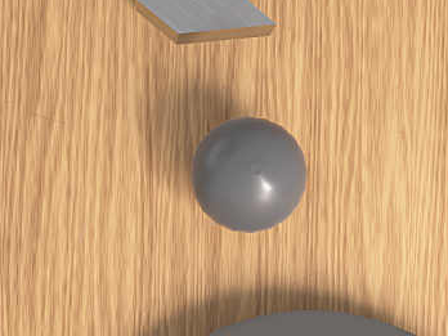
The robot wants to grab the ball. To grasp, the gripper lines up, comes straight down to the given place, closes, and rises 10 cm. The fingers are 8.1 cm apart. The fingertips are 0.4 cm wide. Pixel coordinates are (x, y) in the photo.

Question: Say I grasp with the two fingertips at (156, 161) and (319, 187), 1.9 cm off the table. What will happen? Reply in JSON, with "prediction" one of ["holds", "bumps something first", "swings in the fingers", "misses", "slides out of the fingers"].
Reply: {"prediction": "holds"}
